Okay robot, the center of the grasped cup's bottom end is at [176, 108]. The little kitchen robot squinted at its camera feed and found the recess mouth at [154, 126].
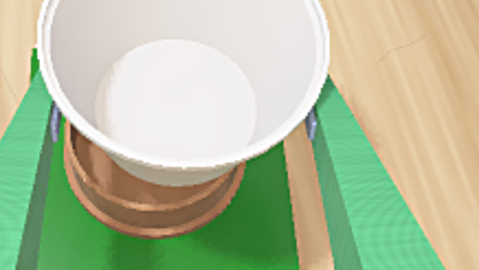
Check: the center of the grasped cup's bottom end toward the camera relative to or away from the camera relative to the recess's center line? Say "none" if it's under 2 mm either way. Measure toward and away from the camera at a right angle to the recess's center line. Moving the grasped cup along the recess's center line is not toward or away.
none
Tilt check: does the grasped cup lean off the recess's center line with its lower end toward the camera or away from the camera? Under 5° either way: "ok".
ok
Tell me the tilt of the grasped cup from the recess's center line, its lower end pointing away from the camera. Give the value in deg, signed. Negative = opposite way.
0
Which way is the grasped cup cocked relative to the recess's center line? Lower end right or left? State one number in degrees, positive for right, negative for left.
-2
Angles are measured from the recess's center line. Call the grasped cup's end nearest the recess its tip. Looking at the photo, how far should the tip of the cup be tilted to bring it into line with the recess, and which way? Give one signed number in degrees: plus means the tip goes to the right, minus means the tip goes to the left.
2°
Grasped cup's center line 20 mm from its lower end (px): [180, 69]
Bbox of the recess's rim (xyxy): [70, 55, 238, 204]
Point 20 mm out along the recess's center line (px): [153, 91]
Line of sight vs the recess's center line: 26°
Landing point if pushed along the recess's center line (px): [175, 128]
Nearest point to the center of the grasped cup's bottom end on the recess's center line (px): [153, 107]
